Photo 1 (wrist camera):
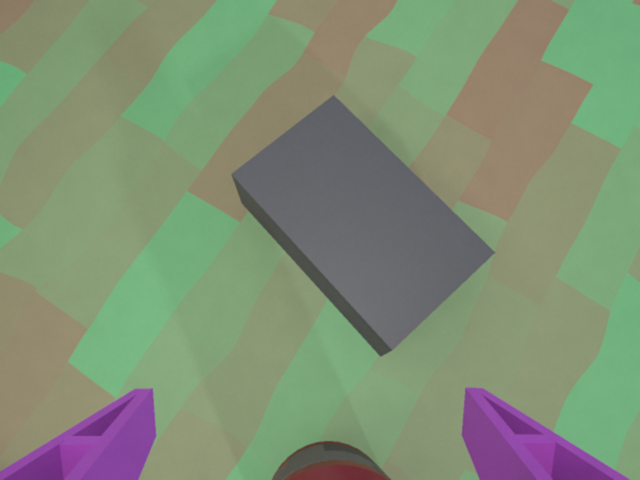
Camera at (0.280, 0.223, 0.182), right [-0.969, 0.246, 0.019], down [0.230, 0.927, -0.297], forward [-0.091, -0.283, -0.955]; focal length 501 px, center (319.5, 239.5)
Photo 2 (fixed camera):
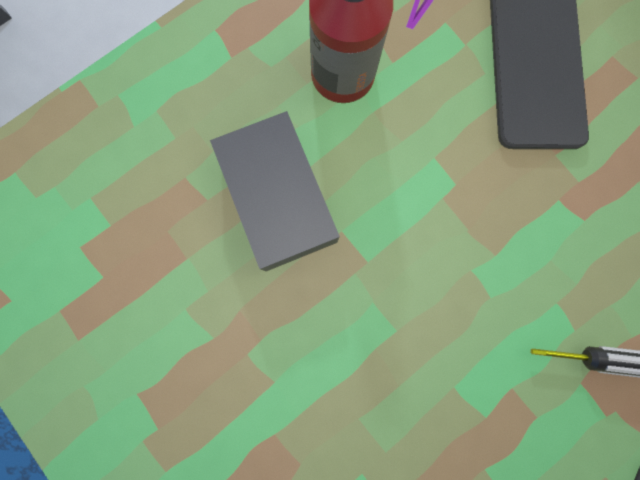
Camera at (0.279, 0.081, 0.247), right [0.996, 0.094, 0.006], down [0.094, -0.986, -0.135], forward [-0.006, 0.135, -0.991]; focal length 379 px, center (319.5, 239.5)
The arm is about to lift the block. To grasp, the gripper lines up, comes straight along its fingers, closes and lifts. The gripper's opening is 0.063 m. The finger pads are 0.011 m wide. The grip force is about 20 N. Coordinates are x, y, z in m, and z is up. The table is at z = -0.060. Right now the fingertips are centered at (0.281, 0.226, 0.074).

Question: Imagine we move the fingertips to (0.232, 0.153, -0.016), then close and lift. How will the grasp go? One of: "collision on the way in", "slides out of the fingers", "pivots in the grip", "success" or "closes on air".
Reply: closes on air

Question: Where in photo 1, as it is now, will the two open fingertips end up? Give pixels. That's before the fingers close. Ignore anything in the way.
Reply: (305, 200) and (453, 201)

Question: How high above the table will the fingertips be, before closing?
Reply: 0.044 m

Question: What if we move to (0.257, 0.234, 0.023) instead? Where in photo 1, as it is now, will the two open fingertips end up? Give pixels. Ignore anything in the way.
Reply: (286, 413) and (494, 413)

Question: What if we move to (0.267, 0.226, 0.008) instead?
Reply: (255, 395) and (443, 394)

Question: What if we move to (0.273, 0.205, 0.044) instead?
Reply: (204, 324) and (433, 324)
